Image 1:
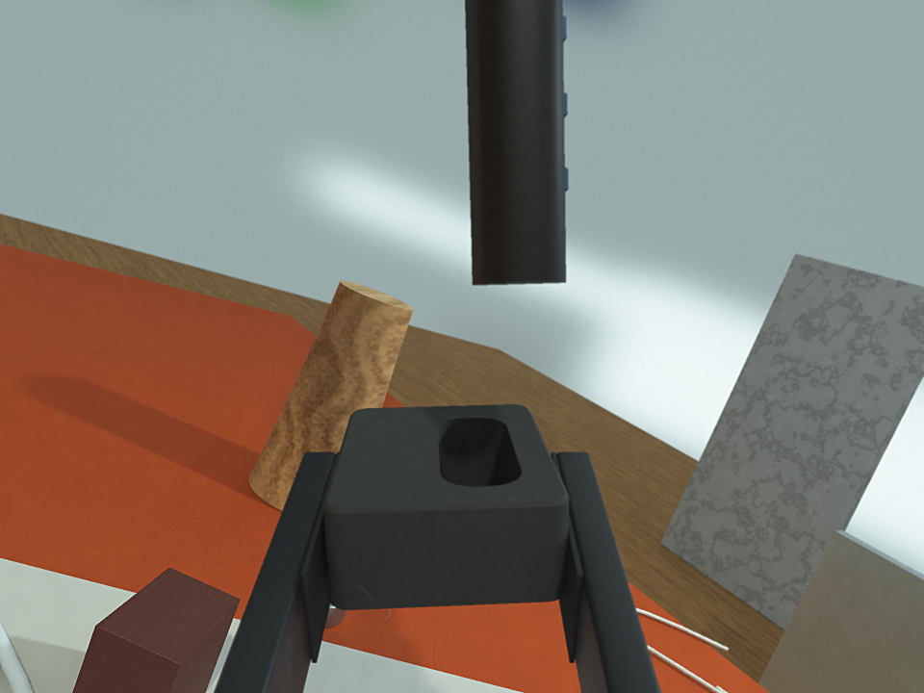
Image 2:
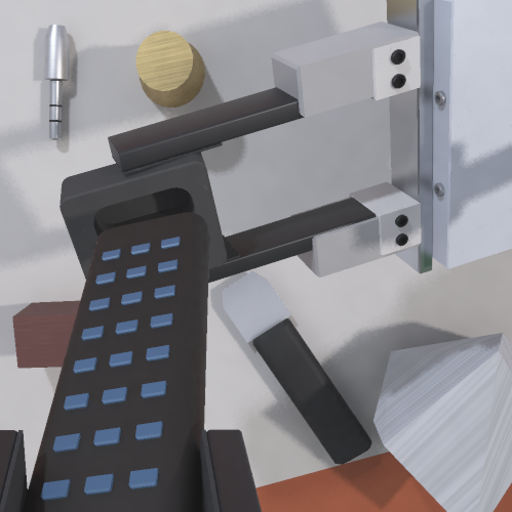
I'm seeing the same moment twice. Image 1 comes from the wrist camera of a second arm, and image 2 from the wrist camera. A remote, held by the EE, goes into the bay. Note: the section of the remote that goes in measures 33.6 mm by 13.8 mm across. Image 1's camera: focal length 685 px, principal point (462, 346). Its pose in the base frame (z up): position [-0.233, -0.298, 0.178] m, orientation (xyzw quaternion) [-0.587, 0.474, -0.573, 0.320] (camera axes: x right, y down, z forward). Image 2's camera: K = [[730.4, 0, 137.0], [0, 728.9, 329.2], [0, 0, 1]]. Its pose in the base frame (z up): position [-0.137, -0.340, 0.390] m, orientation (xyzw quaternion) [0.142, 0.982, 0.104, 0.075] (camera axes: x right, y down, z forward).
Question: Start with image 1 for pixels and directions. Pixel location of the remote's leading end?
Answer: (514, 284)
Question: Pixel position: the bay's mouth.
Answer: (476, 447)
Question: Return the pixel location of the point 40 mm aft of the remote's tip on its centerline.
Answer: (510, 56)
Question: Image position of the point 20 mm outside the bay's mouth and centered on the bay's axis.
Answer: (475, 349)
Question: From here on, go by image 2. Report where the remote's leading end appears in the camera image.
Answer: (152, 240)
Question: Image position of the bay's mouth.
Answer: (144, 216)
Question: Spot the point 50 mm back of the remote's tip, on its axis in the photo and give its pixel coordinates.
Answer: (136, 343)
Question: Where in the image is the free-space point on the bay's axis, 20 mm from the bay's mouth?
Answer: (147, 243)
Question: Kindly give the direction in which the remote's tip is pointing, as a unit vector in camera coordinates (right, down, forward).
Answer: [0.09, -0.59, 0.80]
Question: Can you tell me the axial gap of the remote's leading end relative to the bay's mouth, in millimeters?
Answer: 32.6 mm
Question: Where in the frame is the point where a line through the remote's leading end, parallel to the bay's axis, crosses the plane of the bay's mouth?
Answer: (145, 196)
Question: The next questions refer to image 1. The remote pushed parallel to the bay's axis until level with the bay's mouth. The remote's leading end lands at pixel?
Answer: (513, 451)
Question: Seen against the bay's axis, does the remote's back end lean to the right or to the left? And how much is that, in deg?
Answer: Left, 1°
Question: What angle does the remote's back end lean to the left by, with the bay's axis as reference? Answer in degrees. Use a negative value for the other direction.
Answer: 1
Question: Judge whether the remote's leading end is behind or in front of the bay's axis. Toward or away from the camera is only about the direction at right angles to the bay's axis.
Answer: In front
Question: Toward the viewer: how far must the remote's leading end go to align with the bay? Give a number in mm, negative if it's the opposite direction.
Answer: -1.8
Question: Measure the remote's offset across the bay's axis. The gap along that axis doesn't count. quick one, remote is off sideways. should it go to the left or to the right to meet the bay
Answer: to the left
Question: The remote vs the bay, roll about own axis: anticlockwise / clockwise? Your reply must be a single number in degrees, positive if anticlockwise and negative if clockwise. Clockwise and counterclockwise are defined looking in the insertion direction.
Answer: 1
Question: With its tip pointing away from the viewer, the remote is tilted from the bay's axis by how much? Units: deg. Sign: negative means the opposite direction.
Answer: -9
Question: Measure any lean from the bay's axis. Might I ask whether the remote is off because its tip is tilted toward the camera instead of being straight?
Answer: Yes
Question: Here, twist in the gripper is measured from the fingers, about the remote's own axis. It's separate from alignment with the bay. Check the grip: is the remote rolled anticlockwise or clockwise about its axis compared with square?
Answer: Anticlockwise
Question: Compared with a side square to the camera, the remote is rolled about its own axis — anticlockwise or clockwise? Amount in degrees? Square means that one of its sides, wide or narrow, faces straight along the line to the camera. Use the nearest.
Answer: Anticlockwise, 8°
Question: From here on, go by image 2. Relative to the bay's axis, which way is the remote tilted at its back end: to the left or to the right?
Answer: Left
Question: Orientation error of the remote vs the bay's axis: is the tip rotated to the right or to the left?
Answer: Right
